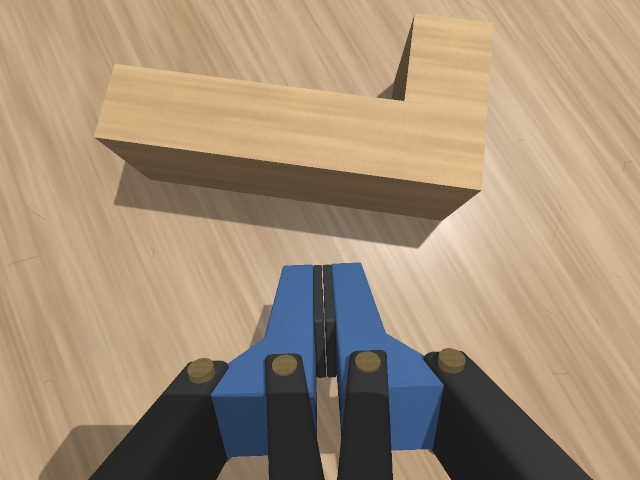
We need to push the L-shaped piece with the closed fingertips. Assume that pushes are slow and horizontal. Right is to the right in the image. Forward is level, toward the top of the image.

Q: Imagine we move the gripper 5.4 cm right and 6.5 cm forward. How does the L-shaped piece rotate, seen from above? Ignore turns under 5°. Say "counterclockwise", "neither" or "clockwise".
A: counterclockwise

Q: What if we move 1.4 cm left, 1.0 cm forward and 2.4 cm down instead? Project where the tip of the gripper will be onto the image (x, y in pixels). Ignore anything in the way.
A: (284, 266)

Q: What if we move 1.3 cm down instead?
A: (323, 293)

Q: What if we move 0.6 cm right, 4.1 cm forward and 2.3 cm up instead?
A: (346, 118)
